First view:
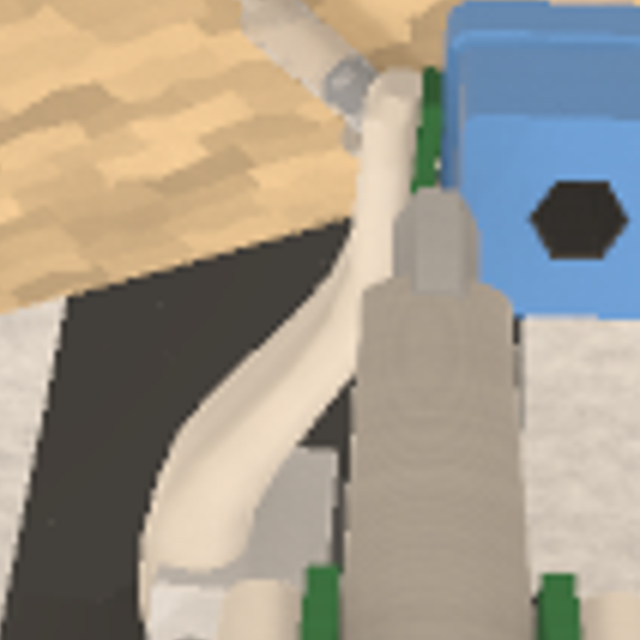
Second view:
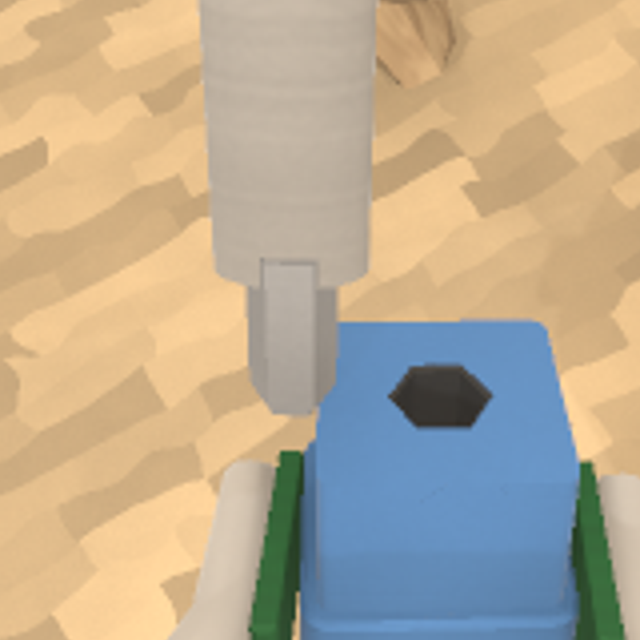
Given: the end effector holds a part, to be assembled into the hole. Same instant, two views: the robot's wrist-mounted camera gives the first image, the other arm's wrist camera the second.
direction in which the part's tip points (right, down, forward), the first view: [0.01, -0.44, 0.90]
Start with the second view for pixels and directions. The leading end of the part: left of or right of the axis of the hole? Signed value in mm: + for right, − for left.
-12.9
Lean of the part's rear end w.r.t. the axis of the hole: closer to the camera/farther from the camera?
closer
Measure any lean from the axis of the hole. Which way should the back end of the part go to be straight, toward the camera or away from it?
Away from the camera, by 3°.
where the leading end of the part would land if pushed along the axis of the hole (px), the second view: (293, 395)
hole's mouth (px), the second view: (440, 396)
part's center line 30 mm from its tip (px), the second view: (289, 96)
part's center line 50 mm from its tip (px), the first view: (437, 622)
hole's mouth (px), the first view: (579, 220)
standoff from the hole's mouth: 0.3 mm
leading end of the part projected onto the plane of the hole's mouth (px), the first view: (435, 212)
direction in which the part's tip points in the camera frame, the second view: [-0.04, 0.85, 0.53]
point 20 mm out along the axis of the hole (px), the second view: (452, 203)
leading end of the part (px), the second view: (293, 392)
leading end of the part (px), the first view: (435, 213)
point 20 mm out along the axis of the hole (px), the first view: (597, 342)
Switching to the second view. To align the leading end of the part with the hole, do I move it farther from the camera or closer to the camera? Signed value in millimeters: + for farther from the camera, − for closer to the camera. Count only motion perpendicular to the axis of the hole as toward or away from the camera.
0.2
